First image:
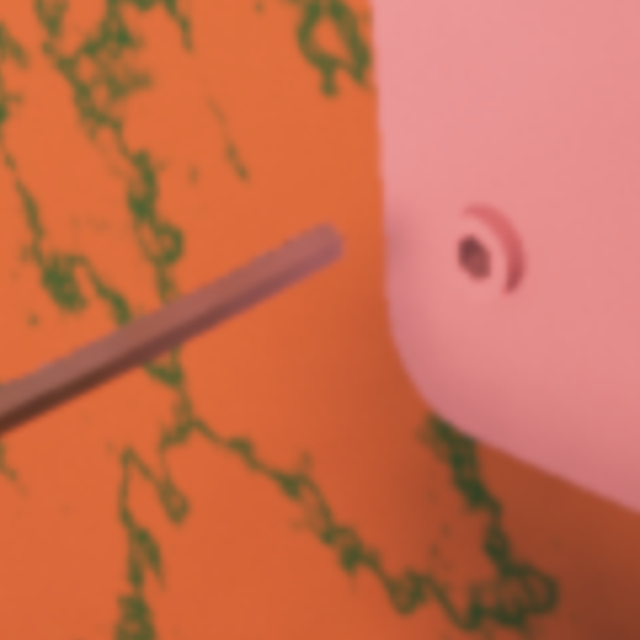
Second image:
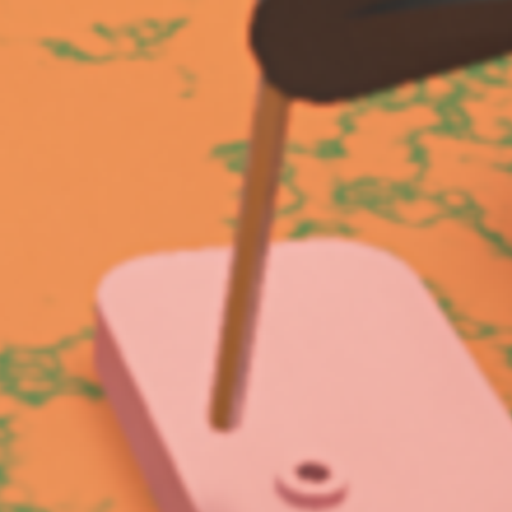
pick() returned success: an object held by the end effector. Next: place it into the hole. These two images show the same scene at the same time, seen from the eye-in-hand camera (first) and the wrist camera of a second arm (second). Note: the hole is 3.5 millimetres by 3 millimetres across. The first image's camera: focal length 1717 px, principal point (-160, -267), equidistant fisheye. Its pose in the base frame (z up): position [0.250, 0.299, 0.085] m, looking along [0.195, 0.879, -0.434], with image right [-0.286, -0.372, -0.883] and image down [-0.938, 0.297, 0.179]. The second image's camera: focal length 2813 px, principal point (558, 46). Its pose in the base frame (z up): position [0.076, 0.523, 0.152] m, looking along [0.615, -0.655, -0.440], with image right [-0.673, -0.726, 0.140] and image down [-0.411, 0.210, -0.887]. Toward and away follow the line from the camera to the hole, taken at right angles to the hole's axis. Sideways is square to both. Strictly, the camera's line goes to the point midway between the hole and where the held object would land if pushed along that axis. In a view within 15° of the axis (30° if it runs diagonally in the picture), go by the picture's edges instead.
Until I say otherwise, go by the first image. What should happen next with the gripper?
Tilt the object's back end 3° up in the image, pivoting on its tip. Twist it 2° counterclockwise, as seen from its back end. Move the object 5.5 mm down in the image and 6.3 mm closer to the camera. Then slide it straight in.

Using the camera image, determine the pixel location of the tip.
(332, 240)

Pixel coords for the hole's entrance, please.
(472, 258)

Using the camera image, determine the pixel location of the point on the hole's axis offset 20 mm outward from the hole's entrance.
(245, 373)

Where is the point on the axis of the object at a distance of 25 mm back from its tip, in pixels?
(34, 394)

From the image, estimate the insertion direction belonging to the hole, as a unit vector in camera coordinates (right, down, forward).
[0.88, -0.18, 0.43]

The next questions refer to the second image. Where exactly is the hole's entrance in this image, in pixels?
(313, 472)

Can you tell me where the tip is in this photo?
(223, 424)

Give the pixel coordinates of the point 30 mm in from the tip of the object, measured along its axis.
(269, 124)

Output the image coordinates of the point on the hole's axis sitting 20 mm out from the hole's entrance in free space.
(337, 275)

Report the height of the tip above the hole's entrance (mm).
5.3 mm

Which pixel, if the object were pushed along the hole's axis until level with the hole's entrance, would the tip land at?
(218, 476)

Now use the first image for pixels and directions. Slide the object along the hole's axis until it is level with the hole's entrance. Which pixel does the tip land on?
(387, 214)

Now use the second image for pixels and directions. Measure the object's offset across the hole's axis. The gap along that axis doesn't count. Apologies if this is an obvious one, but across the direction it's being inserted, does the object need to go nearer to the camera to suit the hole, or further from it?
further

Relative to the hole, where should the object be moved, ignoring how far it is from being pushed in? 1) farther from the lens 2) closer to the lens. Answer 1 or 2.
1
